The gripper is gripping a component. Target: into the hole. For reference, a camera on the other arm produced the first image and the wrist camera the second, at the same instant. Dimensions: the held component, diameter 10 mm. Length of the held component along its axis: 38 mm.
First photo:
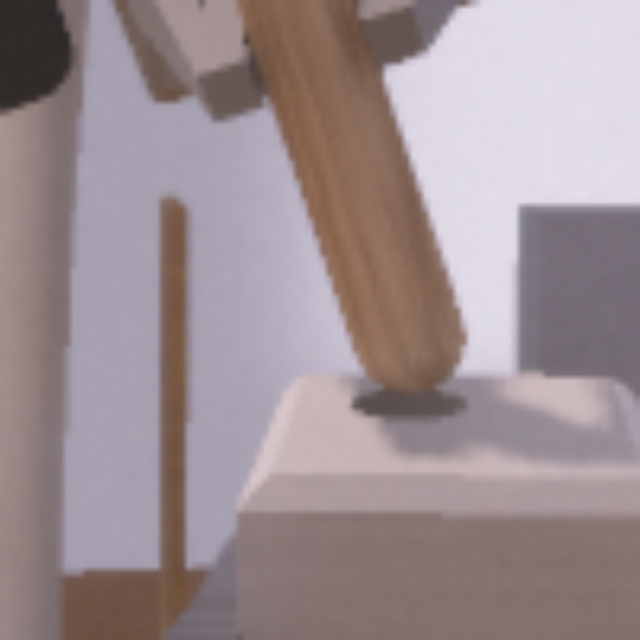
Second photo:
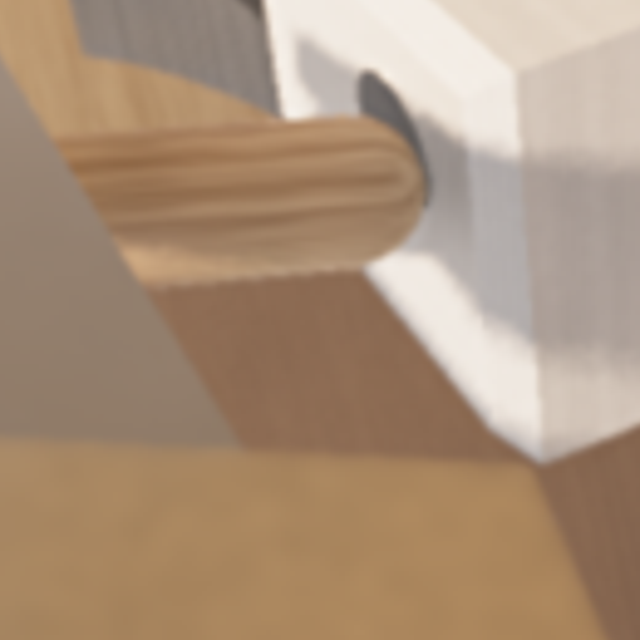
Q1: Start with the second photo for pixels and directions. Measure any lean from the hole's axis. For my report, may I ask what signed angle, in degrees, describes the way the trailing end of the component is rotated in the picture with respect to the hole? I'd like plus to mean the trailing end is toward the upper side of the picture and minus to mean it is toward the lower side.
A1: +14.1°
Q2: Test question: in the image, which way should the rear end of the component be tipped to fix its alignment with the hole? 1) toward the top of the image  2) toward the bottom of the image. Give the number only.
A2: 2
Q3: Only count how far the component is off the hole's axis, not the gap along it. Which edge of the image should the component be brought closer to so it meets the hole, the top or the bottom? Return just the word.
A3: top
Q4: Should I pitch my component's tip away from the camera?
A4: No.
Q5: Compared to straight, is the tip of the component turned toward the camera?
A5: No
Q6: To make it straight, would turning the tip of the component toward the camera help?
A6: Yes
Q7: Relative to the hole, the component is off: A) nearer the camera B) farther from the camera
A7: A
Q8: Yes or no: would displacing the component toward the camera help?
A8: No
